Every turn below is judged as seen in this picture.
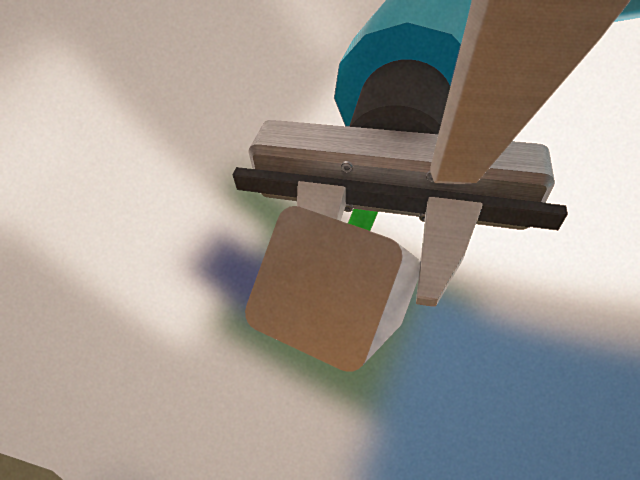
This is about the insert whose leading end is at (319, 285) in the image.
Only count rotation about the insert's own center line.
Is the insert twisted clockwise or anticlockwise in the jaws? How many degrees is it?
clockwise, 11.5 deg
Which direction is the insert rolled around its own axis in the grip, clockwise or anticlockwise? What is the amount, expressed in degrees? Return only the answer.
clockwise, 11.5 deg
